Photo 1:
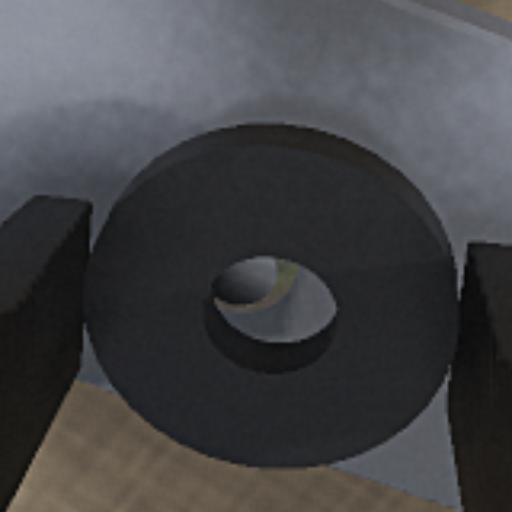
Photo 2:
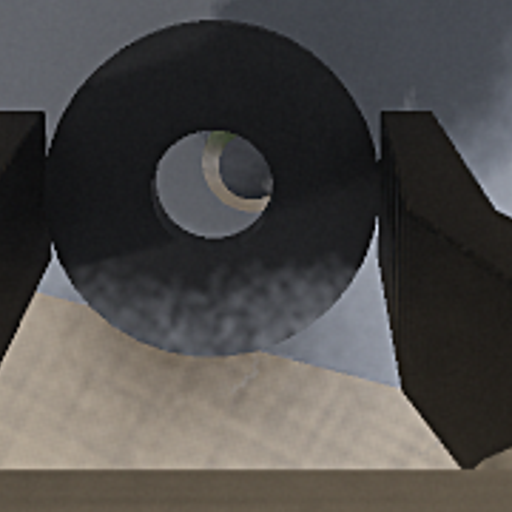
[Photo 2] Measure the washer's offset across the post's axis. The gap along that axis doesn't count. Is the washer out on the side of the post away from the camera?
Yes
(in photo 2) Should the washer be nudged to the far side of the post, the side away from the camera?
No
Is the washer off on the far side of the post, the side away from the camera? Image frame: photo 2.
Yes
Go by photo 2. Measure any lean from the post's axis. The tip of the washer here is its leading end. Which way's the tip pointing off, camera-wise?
Away from the camera.
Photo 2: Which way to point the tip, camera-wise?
Toward the camera.
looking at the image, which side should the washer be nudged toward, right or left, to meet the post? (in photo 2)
right
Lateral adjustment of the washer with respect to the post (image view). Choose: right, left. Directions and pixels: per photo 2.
Right
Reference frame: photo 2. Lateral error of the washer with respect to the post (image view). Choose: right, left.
Left
